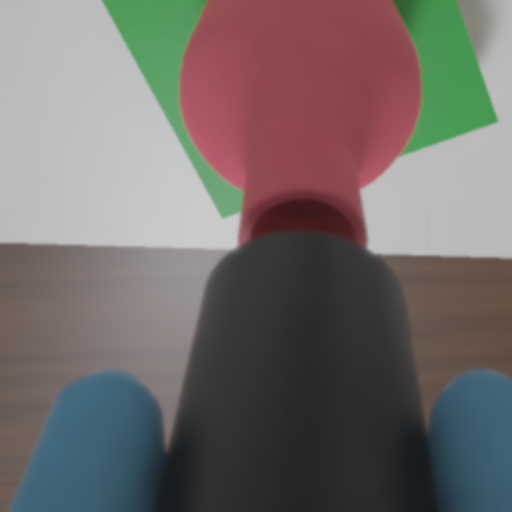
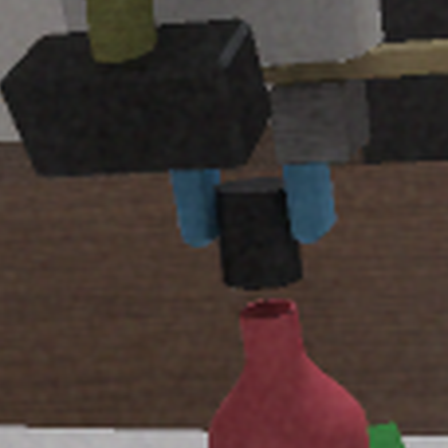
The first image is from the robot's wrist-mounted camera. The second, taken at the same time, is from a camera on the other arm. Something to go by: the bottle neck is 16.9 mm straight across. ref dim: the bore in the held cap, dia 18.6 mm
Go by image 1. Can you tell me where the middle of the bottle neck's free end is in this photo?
x=302, y=243
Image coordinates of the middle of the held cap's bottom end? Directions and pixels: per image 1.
x=304, y=305
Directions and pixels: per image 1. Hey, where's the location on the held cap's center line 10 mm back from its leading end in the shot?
x=300, y=403
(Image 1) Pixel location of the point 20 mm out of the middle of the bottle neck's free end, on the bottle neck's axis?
x=305, y=408
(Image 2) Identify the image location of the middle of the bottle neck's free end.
x=267, y=308
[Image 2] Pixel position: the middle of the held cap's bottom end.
x=262, y=279
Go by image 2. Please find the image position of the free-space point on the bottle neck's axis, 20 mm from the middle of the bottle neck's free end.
x=256, y=241
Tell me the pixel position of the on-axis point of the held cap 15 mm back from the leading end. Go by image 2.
x=258, y=227
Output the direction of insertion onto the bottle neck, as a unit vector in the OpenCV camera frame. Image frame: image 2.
[0.10, 0.90, 0.42]
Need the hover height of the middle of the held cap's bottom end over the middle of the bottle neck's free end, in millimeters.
8.9 mm
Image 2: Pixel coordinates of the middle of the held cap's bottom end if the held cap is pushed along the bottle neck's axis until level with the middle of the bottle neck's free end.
x=267, y=308
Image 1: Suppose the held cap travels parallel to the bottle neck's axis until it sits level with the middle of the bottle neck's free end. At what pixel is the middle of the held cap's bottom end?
x=303, y=245
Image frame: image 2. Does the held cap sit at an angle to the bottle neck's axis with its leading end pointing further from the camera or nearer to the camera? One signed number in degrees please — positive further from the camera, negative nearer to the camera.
-3
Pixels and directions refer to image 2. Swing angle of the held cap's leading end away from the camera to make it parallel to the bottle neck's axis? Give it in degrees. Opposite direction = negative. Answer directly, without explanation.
3
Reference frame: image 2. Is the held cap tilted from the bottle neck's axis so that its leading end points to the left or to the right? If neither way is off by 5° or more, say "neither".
neither
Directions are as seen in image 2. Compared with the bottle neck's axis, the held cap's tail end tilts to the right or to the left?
Right
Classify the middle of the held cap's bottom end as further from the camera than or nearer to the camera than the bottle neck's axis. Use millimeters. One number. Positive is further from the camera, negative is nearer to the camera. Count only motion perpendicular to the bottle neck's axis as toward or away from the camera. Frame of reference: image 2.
0.3
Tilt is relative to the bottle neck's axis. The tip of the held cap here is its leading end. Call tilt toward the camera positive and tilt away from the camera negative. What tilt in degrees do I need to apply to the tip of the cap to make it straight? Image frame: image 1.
-4°
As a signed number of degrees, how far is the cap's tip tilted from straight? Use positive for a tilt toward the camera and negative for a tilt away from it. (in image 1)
+4°
